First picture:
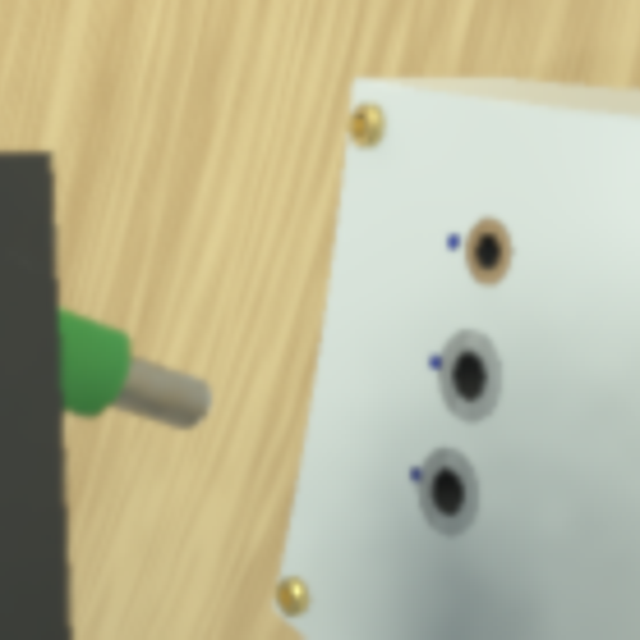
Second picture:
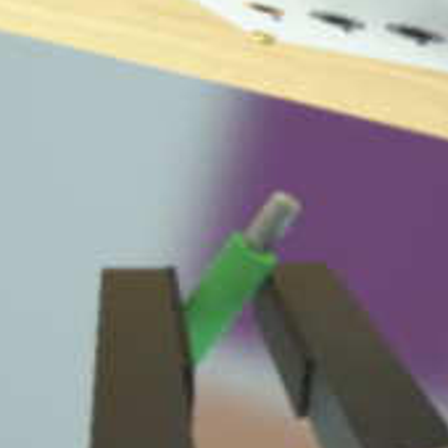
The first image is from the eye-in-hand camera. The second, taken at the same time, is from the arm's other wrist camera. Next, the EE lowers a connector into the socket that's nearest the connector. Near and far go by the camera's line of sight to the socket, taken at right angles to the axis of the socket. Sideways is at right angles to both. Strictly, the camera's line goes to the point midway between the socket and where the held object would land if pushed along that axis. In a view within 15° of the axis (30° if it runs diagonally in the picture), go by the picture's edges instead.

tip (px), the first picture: (199, 406)
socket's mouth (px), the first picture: (469, 375)
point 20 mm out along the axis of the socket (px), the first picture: (313, 400)
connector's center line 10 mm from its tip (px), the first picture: (112, 377)
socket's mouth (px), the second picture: (337, 20)
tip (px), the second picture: (289, 198)
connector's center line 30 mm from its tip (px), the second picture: (197, 325)
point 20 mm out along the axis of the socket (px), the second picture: (310, 129)
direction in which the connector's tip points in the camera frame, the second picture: [0.52, -0.83, -0.19]
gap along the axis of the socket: 32.6 mm
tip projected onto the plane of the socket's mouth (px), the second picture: (335, 20)
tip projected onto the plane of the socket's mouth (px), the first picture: (468, 370)

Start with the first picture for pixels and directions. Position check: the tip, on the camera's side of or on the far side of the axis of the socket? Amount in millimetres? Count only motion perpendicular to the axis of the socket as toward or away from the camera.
far side, 0.1 mm

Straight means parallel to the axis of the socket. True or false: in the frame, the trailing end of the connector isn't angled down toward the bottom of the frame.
True

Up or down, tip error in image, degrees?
Down 20°
